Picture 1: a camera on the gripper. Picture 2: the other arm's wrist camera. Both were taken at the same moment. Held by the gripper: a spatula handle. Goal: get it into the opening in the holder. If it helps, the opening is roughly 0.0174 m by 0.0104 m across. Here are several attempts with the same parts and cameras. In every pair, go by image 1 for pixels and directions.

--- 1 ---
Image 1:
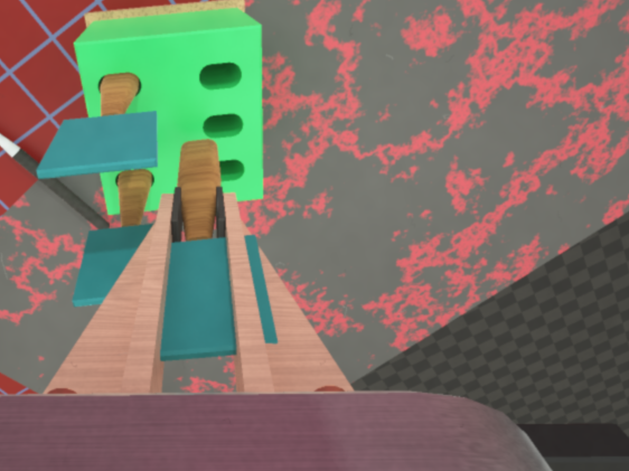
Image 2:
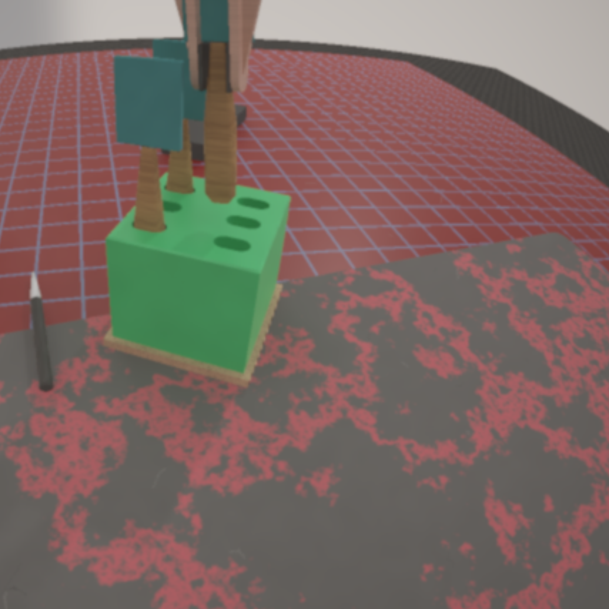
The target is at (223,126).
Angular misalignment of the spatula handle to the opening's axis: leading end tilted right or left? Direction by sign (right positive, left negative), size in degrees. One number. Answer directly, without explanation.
+4
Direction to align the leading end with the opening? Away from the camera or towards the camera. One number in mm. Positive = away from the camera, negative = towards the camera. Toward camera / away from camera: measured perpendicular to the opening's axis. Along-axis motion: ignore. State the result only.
-1
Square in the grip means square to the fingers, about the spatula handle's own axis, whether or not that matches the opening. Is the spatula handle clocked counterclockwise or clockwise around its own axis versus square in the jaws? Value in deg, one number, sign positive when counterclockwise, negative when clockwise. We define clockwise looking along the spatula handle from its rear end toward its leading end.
+6
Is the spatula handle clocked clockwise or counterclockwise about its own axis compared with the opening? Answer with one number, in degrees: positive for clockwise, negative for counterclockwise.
-2
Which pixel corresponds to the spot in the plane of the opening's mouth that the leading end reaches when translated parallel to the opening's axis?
(197,136)
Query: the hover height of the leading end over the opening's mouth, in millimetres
11 mm

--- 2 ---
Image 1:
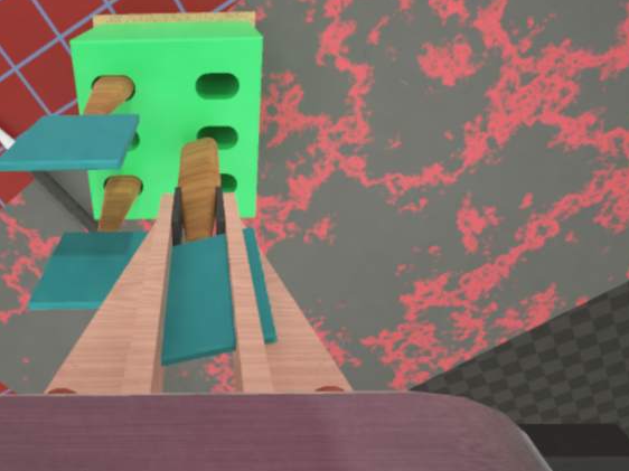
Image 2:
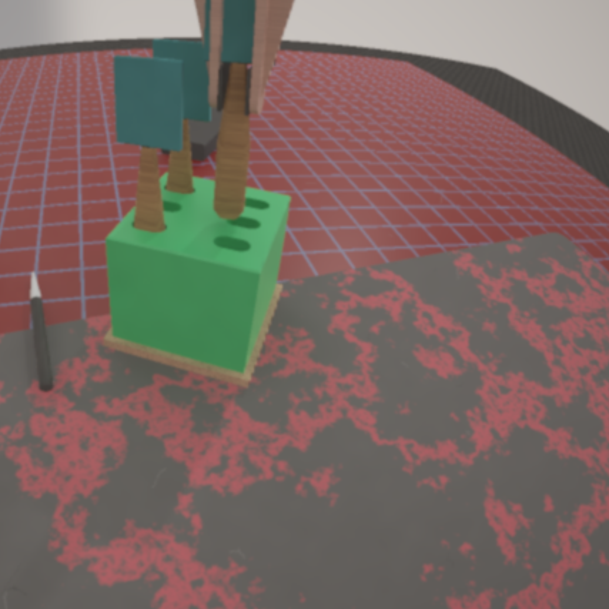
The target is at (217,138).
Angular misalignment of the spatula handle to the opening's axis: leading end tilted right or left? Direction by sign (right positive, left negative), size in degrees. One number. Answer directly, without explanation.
0
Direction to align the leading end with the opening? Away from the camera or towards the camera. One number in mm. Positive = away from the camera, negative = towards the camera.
-2
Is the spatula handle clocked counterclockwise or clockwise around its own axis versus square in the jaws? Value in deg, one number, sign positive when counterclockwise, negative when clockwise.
+15
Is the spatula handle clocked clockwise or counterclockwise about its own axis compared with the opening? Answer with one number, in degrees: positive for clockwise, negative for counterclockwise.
-15
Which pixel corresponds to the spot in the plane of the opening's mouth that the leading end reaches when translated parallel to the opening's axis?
(199,143)
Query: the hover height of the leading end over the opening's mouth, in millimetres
2 mm

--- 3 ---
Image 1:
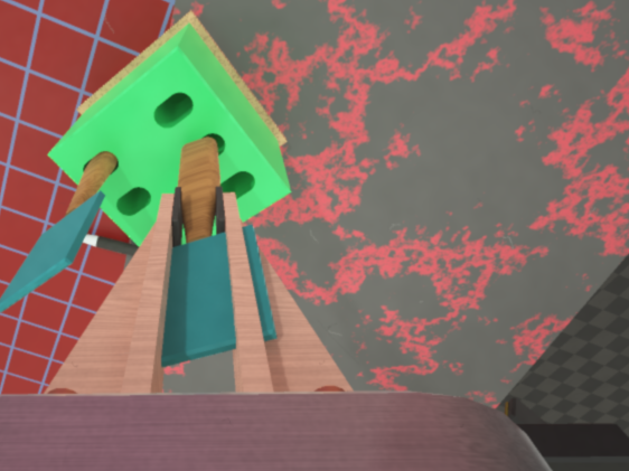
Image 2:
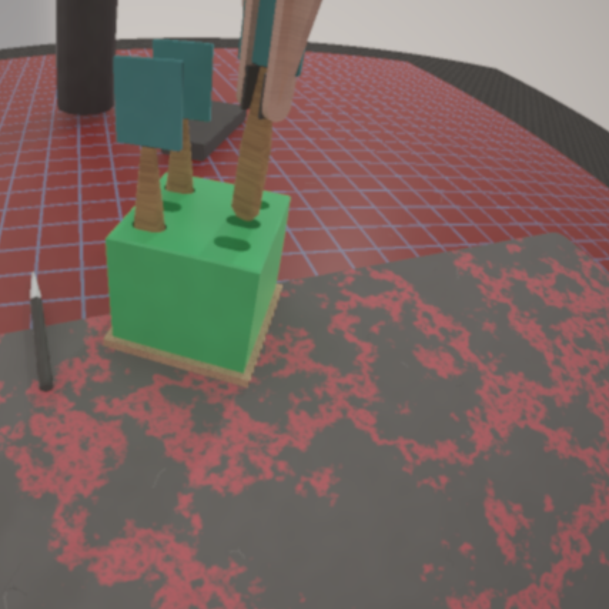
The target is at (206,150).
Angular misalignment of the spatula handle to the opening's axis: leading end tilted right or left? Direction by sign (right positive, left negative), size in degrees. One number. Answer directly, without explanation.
-3
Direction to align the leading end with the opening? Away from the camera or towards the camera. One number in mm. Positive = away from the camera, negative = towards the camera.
+2
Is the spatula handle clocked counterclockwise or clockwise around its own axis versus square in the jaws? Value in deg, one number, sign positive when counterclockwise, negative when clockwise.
+18
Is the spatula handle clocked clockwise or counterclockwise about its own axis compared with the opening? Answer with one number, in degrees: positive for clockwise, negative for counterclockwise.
+19
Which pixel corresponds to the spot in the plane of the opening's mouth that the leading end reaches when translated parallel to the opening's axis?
(199,144)
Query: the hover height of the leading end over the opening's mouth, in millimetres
1 mm

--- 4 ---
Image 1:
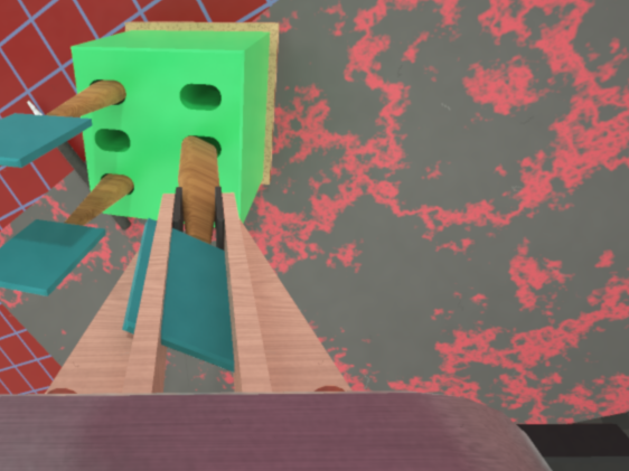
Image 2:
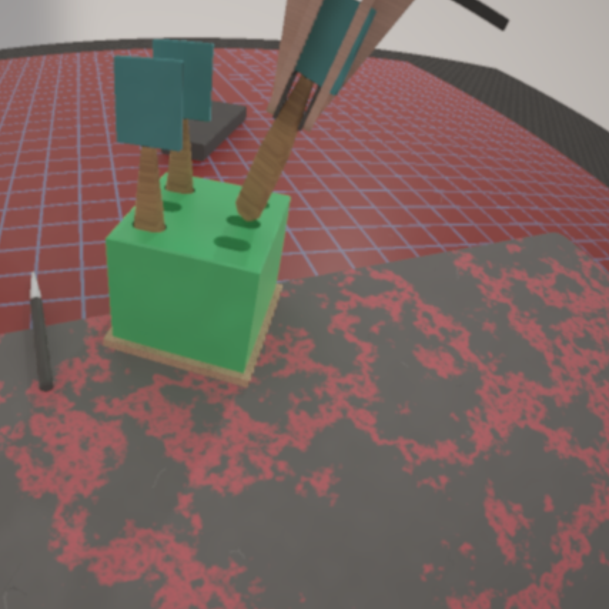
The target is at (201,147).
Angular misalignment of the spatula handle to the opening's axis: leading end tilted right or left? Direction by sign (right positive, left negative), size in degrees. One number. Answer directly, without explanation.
-16
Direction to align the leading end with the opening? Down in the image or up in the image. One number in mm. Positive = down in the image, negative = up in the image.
+2
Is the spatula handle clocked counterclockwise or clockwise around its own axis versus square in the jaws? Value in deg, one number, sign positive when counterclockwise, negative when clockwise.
-28
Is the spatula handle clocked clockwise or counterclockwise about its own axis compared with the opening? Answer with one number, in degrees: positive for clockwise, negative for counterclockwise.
+28
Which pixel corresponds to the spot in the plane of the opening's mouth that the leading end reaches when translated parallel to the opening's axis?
(200,143)
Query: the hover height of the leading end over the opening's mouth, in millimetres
3 mm

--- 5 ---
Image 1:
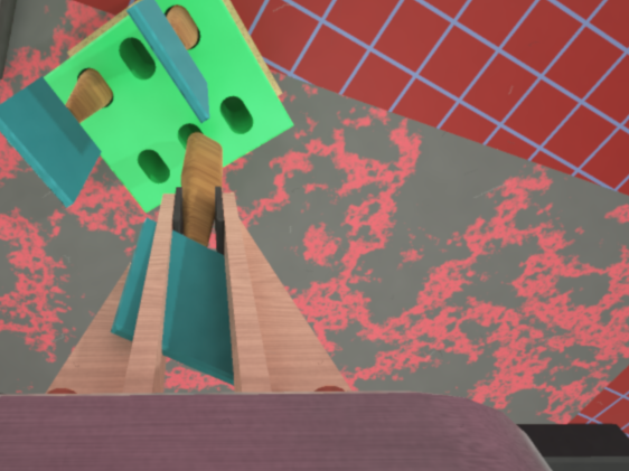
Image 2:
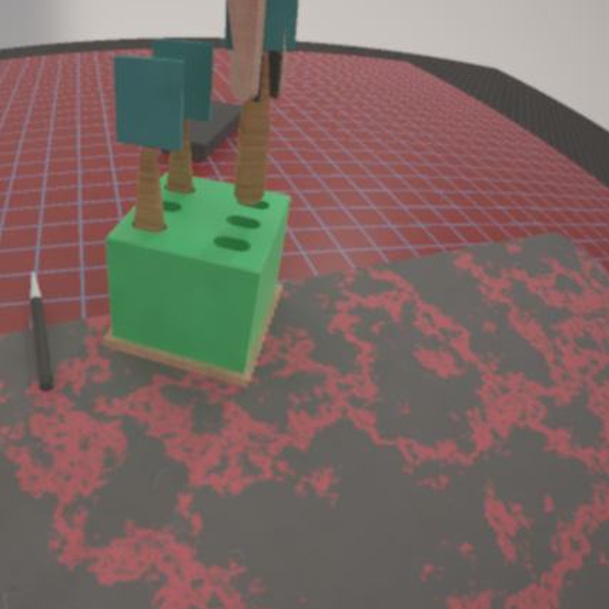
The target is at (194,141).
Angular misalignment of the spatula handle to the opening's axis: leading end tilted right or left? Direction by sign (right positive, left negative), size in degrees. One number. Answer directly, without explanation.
+3
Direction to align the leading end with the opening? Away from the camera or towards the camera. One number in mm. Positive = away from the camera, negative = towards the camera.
+3
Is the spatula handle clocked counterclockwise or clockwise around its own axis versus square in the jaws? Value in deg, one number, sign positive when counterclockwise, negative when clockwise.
-30
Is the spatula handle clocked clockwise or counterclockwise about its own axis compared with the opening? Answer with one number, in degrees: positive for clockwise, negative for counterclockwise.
-28
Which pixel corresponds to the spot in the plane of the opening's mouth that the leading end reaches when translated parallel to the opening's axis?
(205,135)
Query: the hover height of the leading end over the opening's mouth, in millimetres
8 mm
